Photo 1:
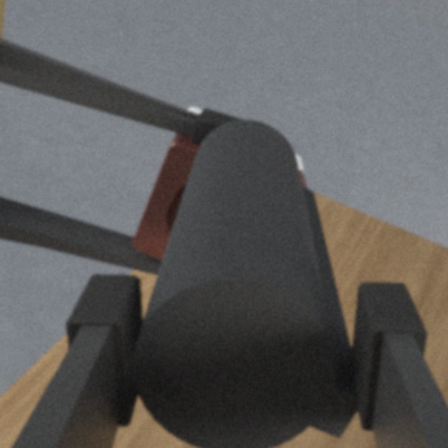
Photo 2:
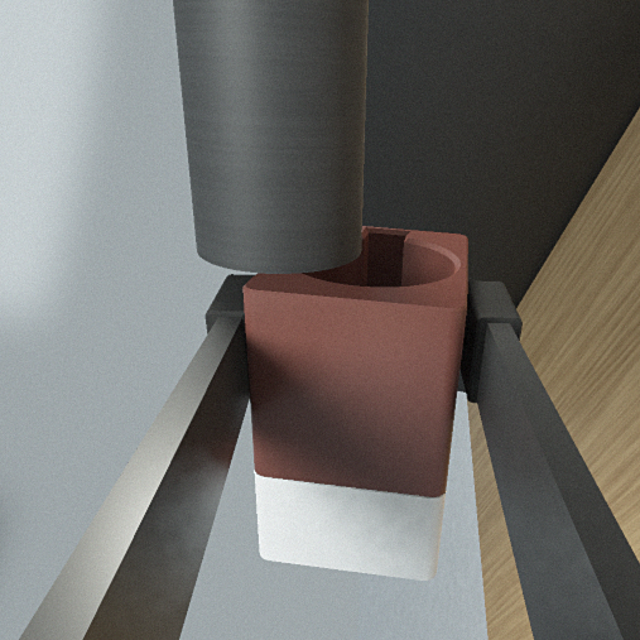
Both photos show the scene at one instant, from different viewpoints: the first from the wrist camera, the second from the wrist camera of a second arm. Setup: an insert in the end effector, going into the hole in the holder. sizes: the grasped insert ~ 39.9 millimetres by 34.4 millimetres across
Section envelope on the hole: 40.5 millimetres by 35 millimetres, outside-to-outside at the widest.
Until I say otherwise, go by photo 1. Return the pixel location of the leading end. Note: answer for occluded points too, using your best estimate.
(246, 173)

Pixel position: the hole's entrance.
(221, 226)

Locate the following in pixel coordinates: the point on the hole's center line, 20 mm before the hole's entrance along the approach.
(218, 247)

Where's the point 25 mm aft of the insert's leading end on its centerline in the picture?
(245, 196)

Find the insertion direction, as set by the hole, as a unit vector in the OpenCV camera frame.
[-0.04, -0.47, 0.88]

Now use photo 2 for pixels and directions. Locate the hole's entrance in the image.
(373, 256)

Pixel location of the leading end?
(281, 247)

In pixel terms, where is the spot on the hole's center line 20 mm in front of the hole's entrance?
(377, 158)

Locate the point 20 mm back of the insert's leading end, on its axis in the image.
(278, 150)

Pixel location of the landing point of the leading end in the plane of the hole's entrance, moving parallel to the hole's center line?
(281, 248)

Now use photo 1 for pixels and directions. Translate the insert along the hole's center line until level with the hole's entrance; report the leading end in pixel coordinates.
(246, 173)

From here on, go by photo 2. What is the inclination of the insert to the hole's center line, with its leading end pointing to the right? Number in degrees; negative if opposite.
0

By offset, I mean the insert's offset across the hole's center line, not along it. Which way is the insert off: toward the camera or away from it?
Away from the camera, 4.9 mm.

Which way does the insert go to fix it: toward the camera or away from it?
Toward the camera, 4.9 mm.

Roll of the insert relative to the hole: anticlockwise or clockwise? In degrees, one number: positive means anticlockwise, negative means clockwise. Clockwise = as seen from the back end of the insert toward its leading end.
-2
